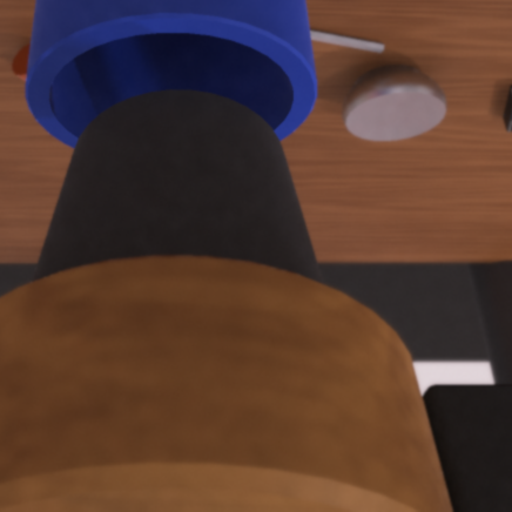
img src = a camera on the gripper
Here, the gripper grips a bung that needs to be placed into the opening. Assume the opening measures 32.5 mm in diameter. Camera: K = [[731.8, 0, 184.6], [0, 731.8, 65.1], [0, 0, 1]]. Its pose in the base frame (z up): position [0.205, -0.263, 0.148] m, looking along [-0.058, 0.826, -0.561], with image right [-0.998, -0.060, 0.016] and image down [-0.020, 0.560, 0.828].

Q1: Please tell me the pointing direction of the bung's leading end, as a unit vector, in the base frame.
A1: [-0.03, 0.32, -0.95]
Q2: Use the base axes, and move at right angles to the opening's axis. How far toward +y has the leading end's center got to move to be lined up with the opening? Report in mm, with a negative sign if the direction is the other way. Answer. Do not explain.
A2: -1
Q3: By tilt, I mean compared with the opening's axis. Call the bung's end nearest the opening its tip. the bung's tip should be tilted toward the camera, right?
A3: yes
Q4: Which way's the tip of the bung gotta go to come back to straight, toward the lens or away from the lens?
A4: Toward
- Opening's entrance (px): (171, 105)
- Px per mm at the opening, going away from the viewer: 3.9
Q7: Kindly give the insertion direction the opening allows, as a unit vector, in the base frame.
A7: [0.00, 0.00, -1.00]
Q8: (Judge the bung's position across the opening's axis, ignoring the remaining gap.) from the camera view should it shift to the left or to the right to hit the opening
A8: to the left
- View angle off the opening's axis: 59°
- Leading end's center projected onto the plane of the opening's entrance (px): (178, 109)
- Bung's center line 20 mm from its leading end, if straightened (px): (180, 333)
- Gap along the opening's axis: 9 mm
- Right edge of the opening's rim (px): (292, 103)
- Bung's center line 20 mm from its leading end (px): (177, 308)
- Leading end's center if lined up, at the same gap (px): (172, 168)
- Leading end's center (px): (178, 172)
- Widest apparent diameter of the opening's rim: 244 px
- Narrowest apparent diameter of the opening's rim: 127 px
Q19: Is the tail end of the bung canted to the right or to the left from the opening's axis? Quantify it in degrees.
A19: 1° left
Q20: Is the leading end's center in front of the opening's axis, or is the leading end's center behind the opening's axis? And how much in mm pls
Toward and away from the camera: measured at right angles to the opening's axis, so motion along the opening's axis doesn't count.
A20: 1 mm behind
